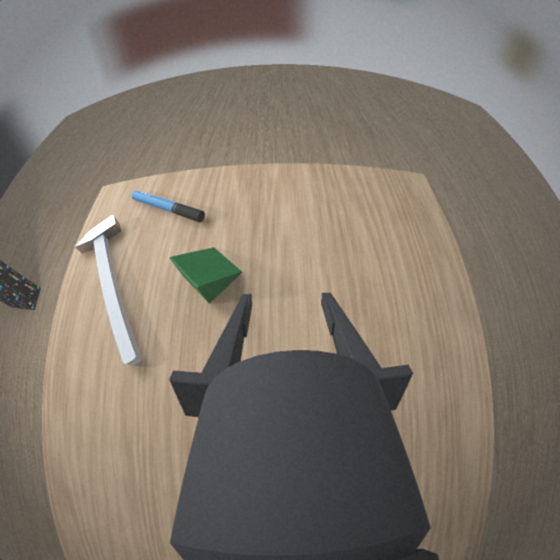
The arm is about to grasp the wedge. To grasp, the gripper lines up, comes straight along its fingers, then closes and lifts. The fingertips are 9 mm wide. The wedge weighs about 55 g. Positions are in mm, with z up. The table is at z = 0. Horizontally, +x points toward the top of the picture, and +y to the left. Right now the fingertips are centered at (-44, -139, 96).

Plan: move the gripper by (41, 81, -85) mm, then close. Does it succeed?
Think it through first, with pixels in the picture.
Open fingertips: (188, 290) and (228, 290)
Their height above the table: 11 mm
Way in: clear.
The fingers overlap it by 18 mm from their tips.
They meet a corner or a slope.
That's too steep for friction to hold.
Answer: No

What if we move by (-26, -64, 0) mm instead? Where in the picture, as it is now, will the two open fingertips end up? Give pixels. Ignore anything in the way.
(352, 336) and (413, 331)

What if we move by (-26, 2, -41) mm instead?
(254, 349) and (312, 348)
